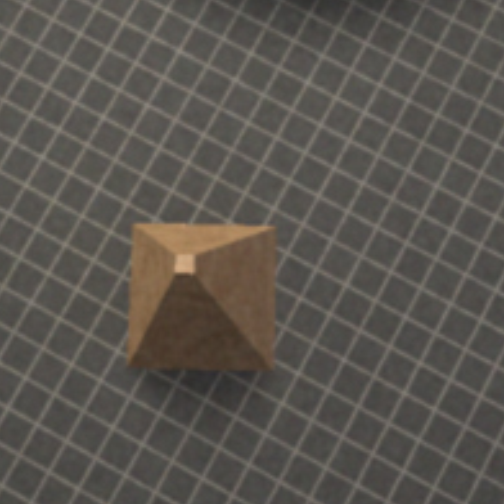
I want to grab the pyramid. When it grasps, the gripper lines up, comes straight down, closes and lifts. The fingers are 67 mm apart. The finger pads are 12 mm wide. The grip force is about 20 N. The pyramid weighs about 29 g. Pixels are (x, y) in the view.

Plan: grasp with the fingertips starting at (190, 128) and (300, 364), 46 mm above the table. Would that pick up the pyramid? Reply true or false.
false
